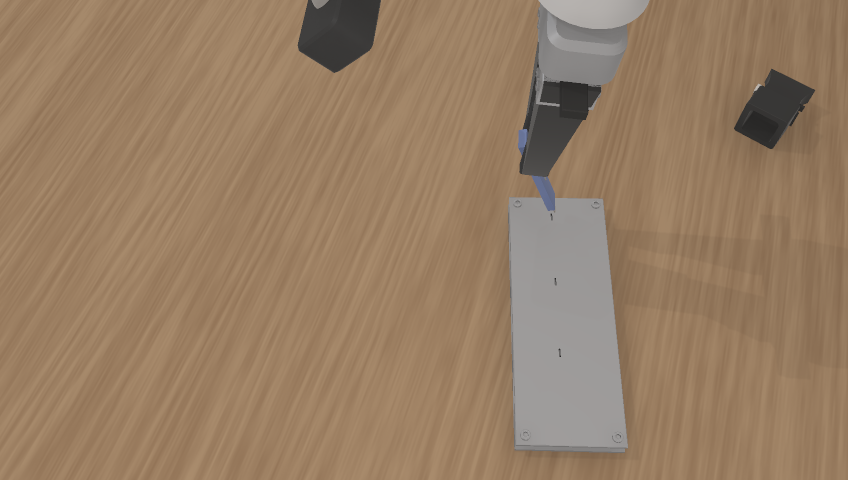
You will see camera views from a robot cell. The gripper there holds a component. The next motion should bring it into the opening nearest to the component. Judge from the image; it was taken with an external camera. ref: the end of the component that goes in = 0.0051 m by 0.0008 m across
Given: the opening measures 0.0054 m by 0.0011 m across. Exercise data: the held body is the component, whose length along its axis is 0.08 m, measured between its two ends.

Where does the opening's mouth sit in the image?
(551, 217)

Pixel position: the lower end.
(554, 209)

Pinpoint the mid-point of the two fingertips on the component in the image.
(534, 155)

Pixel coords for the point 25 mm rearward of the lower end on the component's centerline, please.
(545, 189)

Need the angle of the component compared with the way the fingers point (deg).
25.0°

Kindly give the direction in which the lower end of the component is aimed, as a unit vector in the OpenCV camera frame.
[0.36, 0.48, 0.80]

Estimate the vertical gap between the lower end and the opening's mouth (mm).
10.7 mm

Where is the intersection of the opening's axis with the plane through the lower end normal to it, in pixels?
(553, 208)

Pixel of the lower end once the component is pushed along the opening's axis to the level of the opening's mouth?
(552, 218)

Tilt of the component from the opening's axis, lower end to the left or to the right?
right

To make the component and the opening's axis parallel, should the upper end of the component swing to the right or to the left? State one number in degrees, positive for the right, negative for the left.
+19.6

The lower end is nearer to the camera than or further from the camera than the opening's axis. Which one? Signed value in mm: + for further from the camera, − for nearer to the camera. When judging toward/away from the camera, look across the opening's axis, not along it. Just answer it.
-0.7

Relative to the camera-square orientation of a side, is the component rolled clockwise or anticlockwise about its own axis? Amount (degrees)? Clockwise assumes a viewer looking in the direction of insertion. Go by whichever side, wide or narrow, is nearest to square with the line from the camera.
Can't tell exactly from this view: probably between 53.0° clockwise and 17.0° clockwise. I'd look again from closer, or from another side.

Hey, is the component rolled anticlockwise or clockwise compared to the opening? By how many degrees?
Hard to tell from this view: somewhere between 8.0° clockwise and 28.0° anticlockwise. A closer look or another angle would help.

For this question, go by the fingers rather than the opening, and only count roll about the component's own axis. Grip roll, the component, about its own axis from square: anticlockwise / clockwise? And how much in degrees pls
Hard to tell from this view: probably between 29.0° clockwise and 7.0° anticlockwise. A closer look or another angle would help.

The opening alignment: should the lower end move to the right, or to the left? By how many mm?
left, 0.9 mm

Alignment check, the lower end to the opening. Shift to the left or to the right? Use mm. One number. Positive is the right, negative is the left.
-0.9

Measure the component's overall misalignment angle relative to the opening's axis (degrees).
20.3°
